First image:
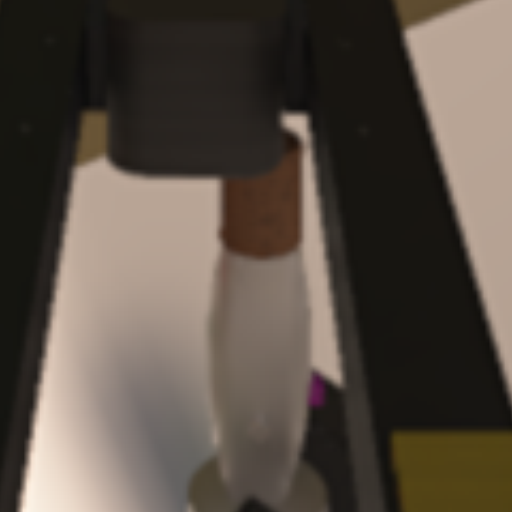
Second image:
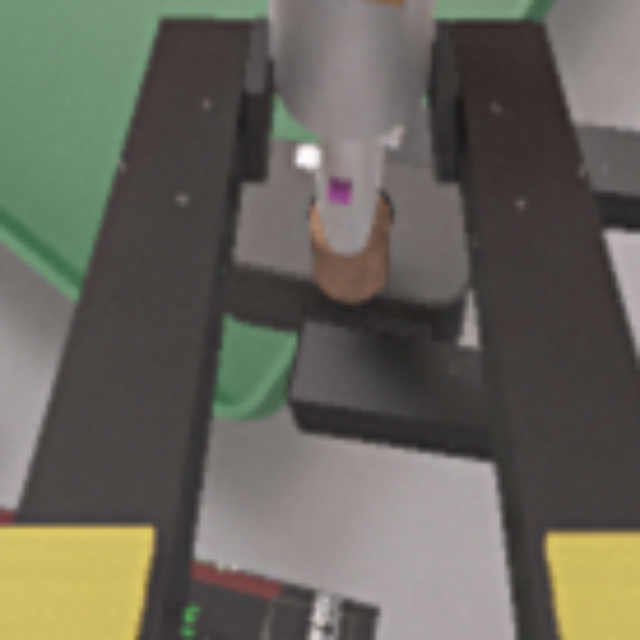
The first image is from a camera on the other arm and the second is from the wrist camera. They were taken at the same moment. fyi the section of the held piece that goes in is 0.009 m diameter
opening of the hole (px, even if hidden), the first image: (193,116)
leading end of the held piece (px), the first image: (261,140)
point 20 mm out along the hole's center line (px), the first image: (191,292)
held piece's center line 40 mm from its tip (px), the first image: (257,482)
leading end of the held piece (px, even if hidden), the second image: (350,265)
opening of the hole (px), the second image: (351,215)
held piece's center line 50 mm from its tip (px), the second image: (351,19)
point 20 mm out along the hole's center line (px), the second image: (355,128)
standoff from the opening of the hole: 2.0 mm
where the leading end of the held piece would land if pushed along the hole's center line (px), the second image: (350,273)
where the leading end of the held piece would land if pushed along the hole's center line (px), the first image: (262,121)
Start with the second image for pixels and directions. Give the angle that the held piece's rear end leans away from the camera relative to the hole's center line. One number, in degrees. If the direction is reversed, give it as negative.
0
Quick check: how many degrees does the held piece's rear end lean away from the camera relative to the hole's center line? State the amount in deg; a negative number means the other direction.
0
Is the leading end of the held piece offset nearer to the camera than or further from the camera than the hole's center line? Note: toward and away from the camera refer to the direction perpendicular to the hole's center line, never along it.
nearer
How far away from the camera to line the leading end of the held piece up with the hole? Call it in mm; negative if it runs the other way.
7.4
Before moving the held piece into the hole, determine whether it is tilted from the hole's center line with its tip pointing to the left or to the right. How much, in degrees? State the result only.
right, 1°
